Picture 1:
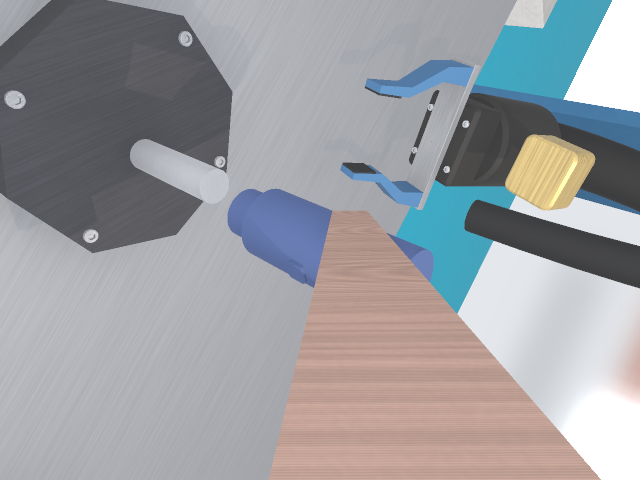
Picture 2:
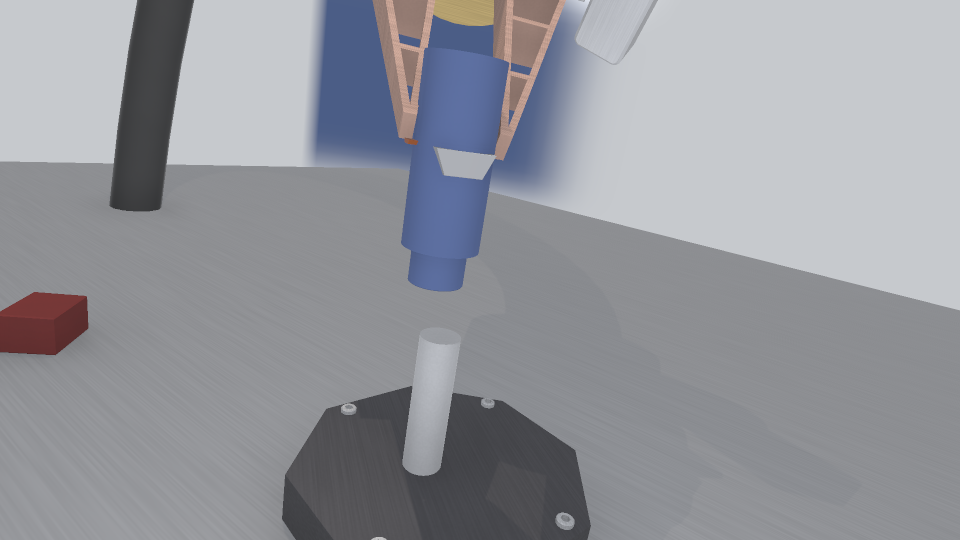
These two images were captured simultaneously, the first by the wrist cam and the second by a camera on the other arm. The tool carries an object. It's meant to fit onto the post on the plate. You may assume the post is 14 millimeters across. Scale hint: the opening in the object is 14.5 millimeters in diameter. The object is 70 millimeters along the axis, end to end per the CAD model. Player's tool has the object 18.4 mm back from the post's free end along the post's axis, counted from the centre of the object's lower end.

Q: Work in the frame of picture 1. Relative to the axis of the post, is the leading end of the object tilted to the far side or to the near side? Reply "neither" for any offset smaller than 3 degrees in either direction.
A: neither

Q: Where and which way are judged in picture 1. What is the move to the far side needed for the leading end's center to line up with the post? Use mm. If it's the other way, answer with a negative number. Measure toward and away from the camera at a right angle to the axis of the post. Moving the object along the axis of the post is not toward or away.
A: -2.2

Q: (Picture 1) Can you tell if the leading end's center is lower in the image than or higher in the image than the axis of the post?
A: Lower

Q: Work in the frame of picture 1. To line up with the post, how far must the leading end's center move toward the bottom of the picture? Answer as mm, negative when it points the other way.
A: -3.8
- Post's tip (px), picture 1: (214, 186)
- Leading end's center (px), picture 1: (246, 212)
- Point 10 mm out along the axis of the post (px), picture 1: (231, 194)
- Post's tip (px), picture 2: (440, 335)
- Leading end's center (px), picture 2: (435, 282)
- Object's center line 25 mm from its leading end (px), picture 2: (445, 207)
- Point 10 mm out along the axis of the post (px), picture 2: (444, 308)
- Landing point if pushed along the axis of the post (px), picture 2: (427, 333)
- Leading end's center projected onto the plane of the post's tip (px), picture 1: (214, 197)

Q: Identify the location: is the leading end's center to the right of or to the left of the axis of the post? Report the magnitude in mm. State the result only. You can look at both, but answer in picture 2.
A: 4.3 mm left

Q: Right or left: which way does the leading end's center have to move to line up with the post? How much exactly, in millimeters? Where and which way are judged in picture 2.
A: 4.3 mm right
